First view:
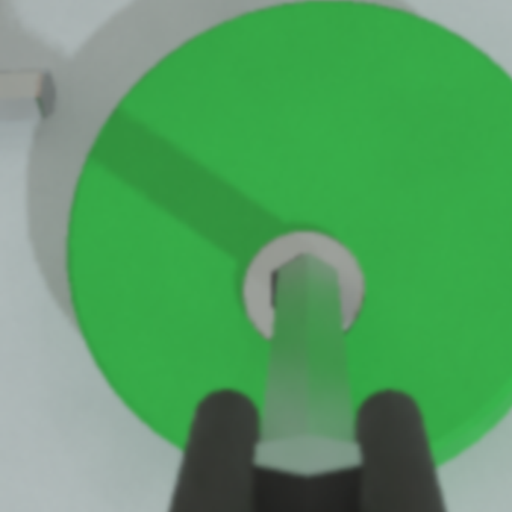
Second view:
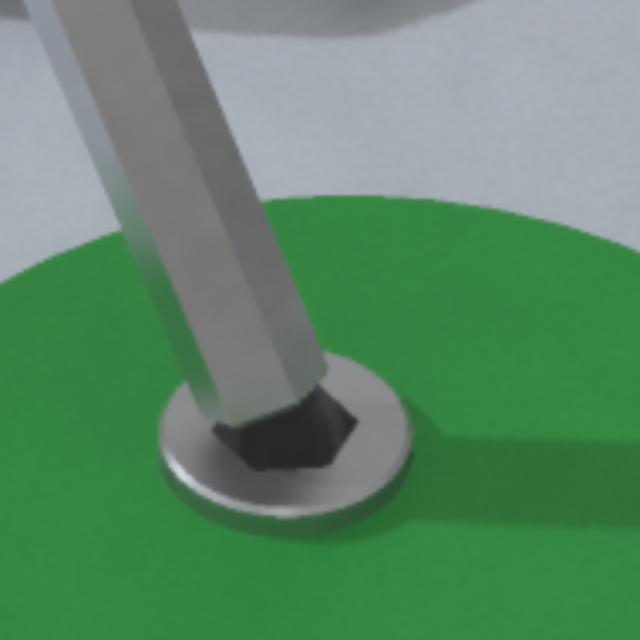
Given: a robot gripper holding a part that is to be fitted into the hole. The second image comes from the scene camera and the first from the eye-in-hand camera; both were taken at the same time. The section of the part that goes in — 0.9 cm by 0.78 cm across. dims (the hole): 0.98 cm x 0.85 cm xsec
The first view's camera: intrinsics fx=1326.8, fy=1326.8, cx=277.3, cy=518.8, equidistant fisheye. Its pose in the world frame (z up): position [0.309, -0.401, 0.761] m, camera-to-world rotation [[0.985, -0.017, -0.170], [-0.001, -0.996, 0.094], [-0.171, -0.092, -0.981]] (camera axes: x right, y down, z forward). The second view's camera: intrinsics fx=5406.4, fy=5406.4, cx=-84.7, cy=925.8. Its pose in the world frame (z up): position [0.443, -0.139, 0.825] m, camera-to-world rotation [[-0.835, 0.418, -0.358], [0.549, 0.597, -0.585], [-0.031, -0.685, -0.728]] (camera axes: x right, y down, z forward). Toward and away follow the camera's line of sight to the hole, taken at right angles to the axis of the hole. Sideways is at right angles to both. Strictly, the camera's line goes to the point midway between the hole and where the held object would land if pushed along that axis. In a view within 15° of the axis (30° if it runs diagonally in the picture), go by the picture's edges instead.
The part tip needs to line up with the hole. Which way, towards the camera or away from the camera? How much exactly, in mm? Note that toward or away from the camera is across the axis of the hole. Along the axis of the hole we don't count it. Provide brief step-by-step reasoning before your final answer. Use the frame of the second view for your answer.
The second view: lower end at (267, 398), hole at (285, 426)
The first view: lower end at (307, 284), hole at (301, 287)
Let g be the gap along the axis, d the offset away from the second view's camera, and s the offset to the right in the second view
s ≈ -1.2 mm
In the second view it looks 1.8 mm out along the axis: 0.75 g + 0.66 d = 1.8
In the first view it looks 1.0 mm across the axis (right is positive): -0.91 d - 0.41 s = 1.0
Solving: g = 2.9 mm, d = -0.6 mm
So: 0.6 mm away
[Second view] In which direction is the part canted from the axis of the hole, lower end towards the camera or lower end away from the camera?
towards
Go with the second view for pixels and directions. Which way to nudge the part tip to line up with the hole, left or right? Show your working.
Lower end at (267, 398), hole at (285, 426)
Gap along the axis ≈ 2.8 mm
Pushed straight in, it lands at (267, 431)
Its miss has a component of 17.9 px left
Scale that way ≈ 15.25 px/mm
Offset = 17.9 / 15.25 = 1.2 mm
So: right
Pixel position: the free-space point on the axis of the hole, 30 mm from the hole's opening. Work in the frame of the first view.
(261, 219)
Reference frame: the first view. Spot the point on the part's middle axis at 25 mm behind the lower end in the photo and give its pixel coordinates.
(307, 329)
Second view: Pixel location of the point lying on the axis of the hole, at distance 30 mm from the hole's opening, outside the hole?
(294, 60)
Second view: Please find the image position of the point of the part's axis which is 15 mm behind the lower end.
(182, 196)
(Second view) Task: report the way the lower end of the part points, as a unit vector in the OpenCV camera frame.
[0.39, 0.82, 0.41]
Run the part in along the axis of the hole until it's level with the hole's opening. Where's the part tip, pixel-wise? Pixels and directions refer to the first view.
(311, 289)
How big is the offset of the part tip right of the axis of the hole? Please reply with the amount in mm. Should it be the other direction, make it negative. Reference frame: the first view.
+1.0
